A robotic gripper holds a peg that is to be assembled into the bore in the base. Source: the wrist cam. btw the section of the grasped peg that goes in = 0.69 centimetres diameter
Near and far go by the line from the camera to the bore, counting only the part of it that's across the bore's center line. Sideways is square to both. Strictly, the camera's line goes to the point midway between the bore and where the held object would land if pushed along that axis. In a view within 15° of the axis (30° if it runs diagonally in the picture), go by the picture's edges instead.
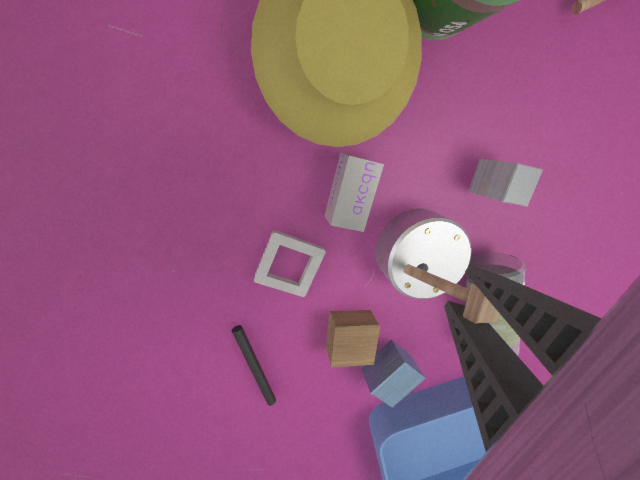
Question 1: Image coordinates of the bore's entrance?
(422, 269)

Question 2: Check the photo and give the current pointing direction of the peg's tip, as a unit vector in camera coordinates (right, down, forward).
[-0.43, -0.22, 0.87]

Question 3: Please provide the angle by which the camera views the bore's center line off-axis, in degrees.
38°

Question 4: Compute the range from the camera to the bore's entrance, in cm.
21.5 cm

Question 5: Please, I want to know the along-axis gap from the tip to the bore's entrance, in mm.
3.6 mm

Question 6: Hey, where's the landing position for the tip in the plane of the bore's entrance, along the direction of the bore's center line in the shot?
(405, 266)

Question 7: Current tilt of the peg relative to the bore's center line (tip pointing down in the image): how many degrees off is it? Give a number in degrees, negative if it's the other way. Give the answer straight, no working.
15

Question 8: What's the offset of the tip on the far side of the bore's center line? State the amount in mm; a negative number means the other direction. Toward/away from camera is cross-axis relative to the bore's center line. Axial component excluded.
-11.3

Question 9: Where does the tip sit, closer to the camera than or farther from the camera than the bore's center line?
Closer

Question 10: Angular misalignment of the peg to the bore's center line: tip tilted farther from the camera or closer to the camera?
Closer

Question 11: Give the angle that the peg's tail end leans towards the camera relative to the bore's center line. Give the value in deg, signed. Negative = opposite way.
-9

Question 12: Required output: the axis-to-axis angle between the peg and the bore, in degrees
17°
